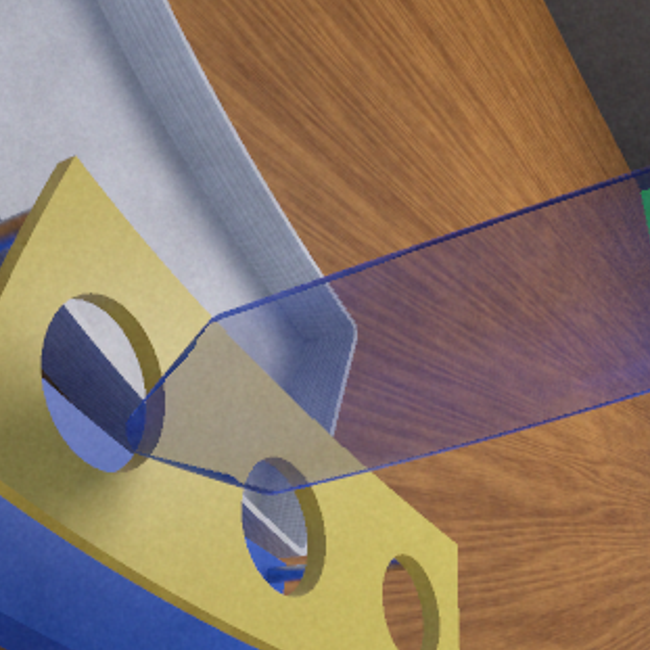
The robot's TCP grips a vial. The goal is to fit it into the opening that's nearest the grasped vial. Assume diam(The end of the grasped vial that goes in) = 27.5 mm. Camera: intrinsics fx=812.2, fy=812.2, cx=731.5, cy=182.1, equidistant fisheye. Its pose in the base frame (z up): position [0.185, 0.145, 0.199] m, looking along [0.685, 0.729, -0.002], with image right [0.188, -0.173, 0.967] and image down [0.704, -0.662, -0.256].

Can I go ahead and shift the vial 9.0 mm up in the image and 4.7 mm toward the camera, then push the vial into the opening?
No. Swing the vial's tail end 4 deg down in the image, pivoting on its tip. Then make that move, and push it straight in.
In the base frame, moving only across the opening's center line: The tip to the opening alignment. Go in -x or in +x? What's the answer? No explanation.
-x
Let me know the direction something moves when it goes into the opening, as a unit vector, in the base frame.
[0.00, 0.00, -1.00]
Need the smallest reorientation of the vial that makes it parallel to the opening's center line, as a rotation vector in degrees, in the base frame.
[4, 1, 0]
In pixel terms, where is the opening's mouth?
[106, 382]
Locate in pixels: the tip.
[140, 434]
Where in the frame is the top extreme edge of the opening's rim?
[90, 293]
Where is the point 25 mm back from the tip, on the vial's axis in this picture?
[253, 402]
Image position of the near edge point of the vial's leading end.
[127, 438]
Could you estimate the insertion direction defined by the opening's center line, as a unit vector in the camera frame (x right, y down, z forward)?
[-0.97, 0.26, 0.00]
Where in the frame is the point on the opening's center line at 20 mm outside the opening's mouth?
[194, 362]
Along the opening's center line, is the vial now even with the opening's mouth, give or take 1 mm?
yes
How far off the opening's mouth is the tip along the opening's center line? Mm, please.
0.4 mm
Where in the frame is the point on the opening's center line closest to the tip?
[108, 382]
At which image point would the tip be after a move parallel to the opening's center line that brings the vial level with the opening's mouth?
[139, 435]
